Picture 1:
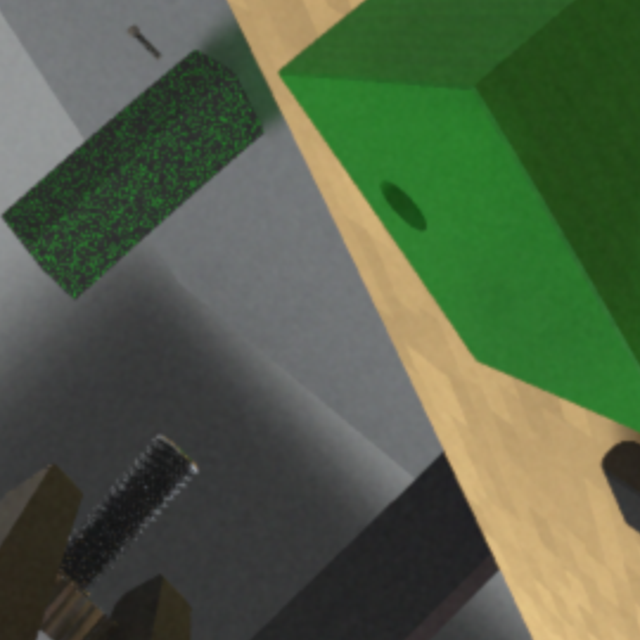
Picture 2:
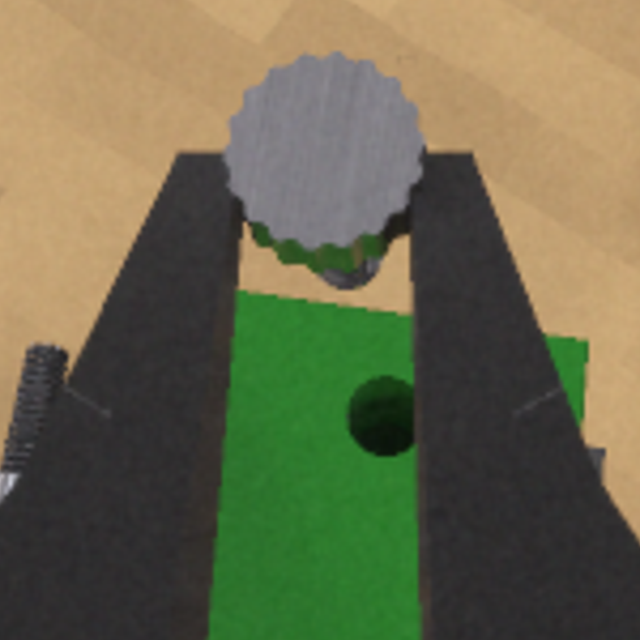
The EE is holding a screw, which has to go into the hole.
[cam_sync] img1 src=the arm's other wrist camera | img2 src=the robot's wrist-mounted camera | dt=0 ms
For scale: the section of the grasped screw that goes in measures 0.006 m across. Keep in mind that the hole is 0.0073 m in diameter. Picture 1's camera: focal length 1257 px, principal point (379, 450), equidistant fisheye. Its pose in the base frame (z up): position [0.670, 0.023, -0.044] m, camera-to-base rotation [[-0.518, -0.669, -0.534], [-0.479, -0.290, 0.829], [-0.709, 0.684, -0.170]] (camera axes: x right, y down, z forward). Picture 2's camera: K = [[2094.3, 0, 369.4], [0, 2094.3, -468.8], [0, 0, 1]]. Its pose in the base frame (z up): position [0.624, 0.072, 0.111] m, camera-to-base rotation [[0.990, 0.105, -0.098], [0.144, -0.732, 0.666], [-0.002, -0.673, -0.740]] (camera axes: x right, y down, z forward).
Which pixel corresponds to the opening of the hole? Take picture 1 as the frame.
(403, 206)

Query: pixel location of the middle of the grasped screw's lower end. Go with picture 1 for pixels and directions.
(178, 452)

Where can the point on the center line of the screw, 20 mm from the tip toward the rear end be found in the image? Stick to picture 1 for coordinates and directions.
(53, 595)

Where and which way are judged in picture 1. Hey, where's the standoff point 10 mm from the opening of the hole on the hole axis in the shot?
(337, 265)

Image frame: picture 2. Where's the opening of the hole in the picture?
(386, 416)

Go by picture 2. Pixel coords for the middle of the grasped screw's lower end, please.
(347, 254)

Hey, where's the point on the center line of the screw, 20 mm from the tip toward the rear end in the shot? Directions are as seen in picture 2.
(327, 163)

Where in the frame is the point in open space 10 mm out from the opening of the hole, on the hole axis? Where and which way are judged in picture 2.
(386, 375)

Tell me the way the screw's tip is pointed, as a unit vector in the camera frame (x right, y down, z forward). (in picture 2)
[0.06, 0.60, 0.80]

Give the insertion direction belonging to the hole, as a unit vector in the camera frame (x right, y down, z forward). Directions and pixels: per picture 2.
[0.00, 0.67, 0.74]

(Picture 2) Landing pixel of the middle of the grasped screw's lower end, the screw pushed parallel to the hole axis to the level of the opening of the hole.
(351, 417)

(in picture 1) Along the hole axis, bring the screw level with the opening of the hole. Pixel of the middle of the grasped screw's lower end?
(420, 228)

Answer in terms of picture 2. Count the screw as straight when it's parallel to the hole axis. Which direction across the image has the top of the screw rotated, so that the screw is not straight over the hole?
Left

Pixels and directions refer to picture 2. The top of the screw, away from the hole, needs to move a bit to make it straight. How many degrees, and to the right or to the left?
4° to the right

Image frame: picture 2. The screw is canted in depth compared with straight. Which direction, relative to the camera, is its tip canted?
Away from the camera

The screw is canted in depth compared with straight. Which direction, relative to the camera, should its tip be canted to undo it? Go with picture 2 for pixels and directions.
Toward the camera

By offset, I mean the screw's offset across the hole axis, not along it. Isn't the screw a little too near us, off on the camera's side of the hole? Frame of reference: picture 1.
No

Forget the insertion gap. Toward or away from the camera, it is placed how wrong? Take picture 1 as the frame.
Too far away from the camera
